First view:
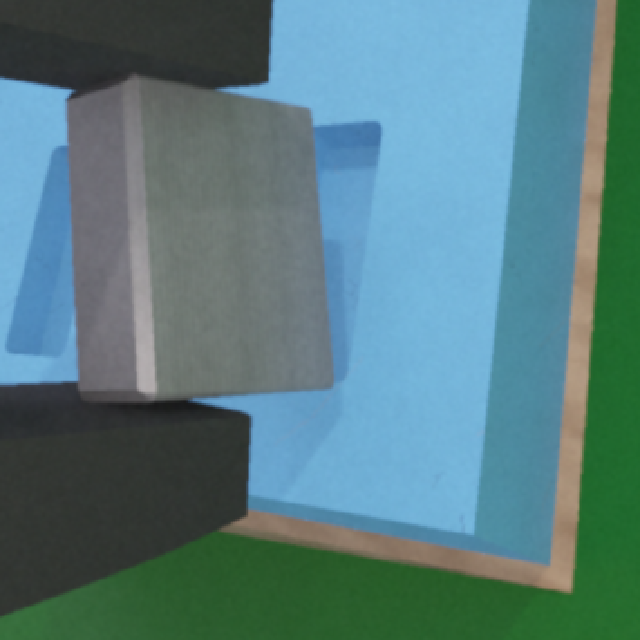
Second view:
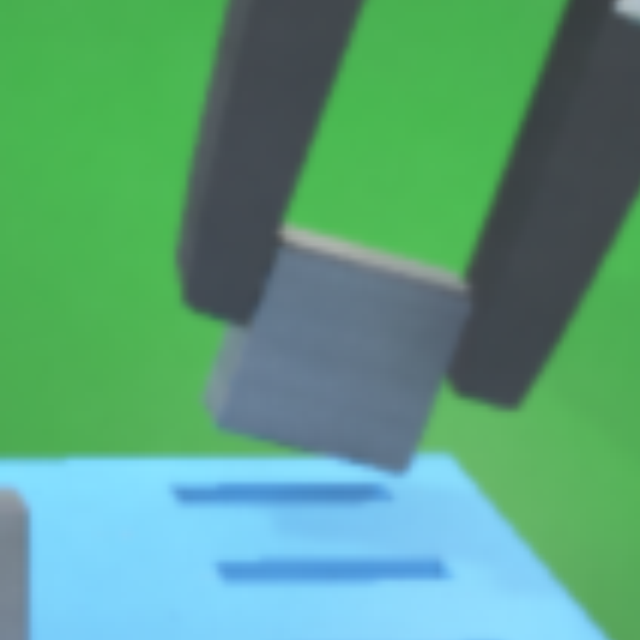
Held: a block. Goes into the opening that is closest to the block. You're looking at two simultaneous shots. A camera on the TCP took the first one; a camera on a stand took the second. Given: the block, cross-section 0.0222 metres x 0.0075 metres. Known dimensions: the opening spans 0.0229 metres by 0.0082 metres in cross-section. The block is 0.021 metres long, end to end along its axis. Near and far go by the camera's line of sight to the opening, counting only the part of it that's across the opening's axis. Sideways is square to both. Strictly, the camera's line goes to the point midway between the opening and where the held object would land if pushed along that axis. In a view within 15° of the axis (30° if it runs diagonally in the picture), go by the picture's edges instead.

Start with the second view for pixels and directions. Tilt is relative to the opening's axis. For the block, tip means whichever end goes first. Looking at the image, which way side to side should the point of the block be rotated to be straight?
Right

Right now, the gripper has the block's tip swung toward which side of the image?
Left

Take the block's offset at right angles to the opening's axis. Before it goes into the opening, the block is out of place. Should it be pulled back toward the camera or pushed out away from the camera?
Pulled back

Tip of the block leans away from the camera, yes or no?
Yes

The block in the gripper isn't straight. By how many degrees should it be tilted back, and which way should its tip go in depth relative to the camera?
4°, tip toward the camera

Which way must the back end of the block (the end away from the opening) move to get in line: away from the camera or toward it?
Away from the camera

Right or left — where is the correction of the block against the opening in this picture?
Left

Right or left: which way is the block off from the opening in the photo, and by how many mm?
Right, 1.9 mm

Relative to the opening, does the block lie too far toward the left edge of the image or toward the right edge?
It lies too far toward the right edge.
